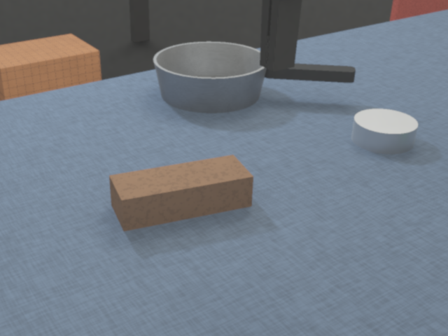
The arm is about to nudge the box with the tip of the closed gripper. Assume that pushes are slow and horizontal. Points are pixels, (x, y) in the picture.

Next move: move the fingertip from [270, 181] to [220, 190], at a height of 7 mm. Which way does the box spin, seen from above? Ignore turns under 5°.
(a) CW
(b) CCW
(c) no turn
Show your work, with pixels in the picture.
In the picture, it goes mostly left.
The center of mass is at [181, 191]. Projected to the push's height, it's at [181, 199].
The push's line passes through the center of mass.
Pushing left, through the center of mass, slides it with almost no turn.
Answer: c
